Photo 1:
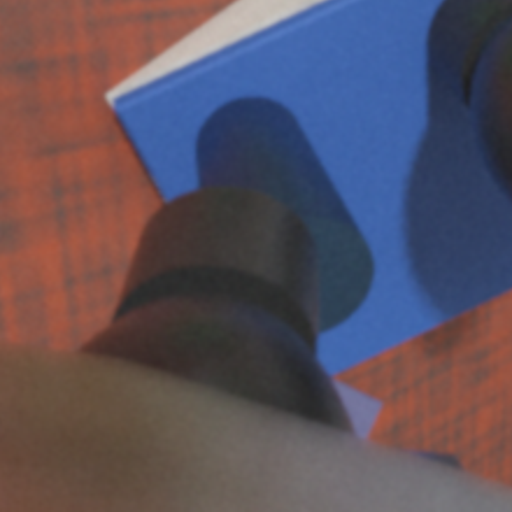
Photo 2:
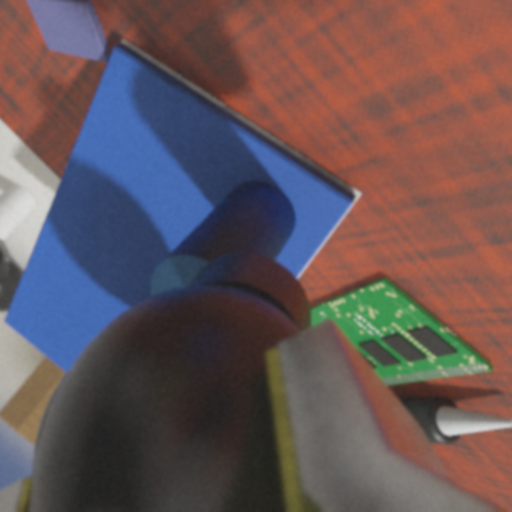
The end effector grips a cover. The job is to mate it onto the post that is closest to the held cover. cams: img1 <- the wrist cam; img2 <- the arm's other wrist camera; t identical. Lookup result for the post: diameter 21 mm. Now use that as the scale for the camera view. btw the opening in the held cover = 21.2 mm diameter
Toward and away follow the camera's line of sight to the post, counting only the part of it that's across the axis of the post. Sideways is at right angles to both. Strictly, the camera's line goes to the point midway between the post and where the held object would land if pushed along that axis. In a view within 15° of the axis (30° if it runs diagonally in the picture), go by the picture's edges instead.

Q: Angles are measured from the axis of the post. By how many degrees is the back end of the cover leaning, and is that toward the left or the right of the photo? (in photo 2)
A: 2°, toward the right.

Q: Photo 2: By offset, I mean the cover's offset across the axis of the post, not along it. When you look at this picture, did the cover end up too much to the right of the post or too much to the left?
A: right

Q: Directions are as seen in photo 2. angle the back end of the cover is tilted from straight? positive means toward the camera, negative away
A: +16°

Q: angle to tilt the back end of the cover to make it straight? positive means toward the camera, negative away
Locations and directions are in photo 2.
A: -16°

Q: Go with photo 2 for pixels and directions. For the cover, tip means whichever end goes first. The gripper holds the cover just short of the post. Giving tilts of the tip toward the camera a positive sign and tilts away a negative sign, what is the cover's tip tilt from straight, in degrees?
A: -16°

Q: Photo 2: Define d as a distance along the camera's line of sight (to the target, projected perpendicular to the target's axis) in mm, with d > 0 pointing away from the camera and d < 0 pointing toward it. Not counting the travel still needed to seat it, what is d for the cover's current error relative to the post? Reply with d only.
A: -8.6
